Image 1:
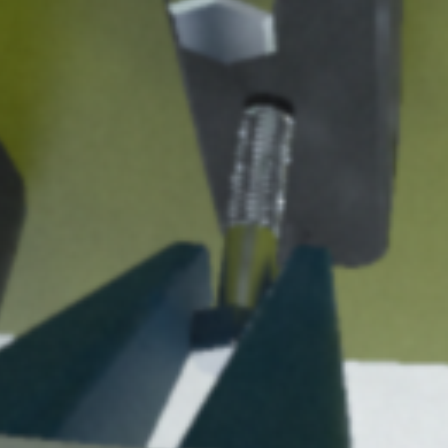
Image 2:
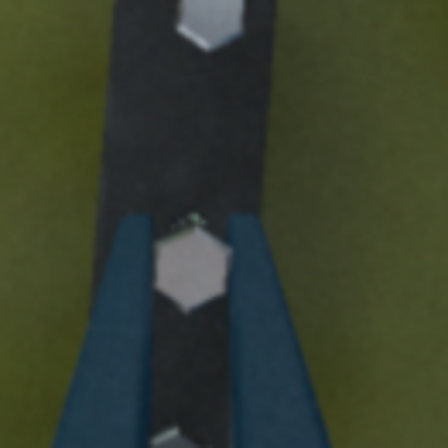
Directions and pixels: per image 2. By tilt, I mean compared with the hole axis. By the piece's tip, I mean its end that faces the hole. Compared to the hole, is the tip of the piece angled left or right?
Right.
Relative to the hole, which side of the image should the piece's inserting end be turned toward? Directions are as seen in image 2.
Left
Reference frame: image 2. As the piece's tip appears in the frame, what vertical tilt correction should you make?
Tip tilted down
